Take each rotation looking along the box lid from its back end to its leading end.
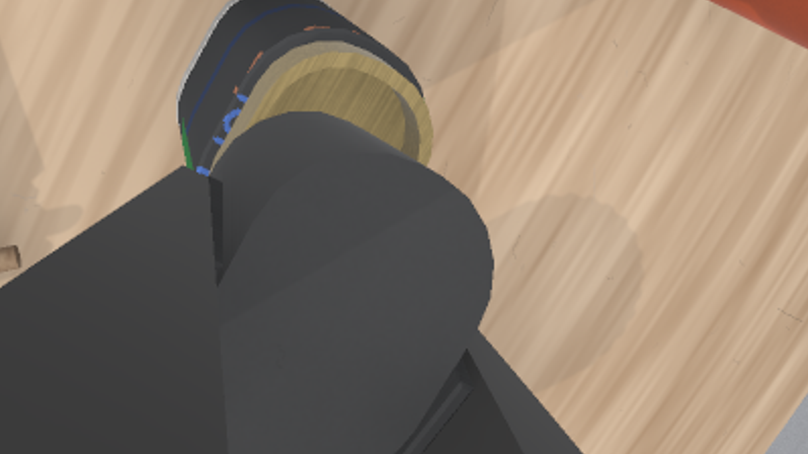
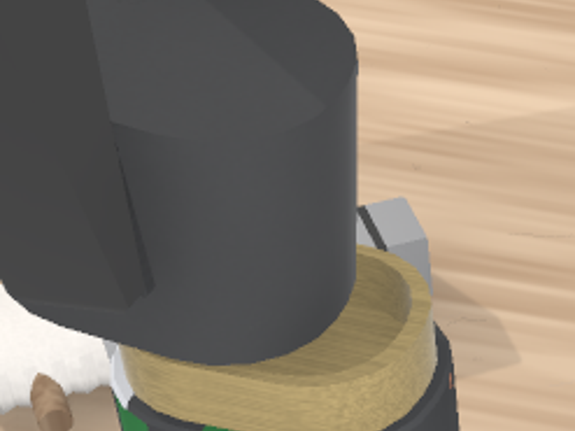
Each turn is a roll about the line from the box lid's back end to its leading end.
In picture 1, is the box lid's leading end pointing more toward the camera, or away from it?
Away

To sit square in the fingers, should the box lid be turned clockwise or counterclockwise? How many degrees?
0°
